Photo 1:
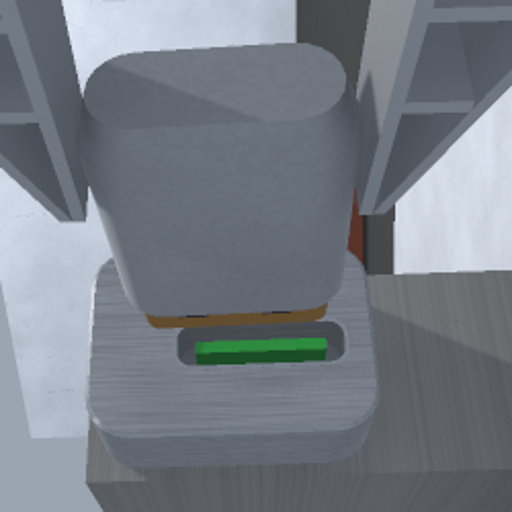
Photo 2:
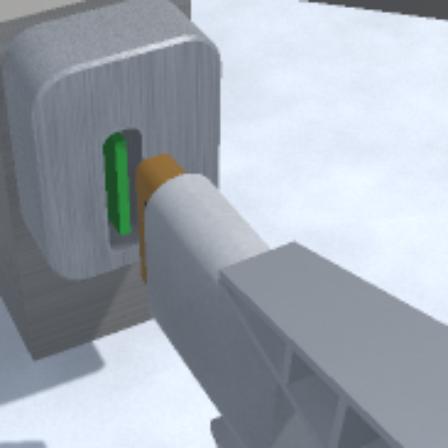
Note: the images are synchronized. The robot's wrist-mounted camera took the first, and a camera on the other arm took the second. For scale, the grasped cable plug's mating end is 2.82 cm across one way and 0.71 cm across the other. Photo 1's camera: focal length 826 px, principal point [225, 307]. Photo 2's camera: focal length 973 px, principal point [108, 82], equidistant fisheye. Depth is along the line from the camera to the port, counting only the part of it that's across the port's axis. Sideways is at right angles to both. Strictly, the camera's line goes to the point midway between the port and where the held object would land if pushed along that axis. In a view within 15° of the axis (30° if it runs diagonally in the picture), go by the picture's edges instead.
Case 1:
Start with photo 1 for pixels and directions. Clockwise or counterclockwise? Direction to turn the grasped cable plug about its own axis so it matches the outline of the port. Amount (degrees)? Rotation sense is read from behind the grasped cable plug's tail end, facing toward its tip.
0°

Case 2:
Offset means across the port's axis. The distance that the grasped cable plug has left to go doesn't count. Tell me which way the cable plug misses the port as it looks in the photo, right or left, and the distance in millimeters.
Left, 4 millimeters

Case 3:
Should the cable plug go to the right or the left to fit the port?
It should go to the right.

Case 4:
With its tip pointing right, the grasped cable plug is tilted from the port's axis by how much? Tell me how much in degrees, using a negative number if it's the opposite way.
1

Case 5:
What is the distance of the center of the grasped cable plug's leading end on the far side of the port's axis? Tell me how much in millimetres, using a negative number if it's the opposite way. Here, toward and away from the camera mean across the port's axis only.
0
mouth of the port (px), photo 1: [260, 343]
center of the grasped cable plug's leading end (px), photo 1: [236, 305]
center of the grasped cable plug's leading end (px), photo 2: [156, 220]
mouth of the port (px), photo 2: [125, 192]
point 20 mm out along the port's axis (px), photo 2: [173, 258]
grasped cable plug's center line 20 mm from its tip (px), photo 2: [211, 291]
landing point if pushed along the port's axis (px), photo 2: [123, 176]
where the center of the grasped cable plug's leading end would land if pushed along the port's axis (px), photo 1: [237, 344]

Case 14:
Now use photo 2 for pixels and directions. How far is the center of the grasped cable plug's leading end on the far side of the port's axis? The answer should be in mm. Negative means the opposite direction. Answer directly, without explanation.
-4

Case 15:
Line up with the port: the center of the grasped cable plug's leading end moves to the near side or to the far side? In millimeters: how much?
4 mm to the far side
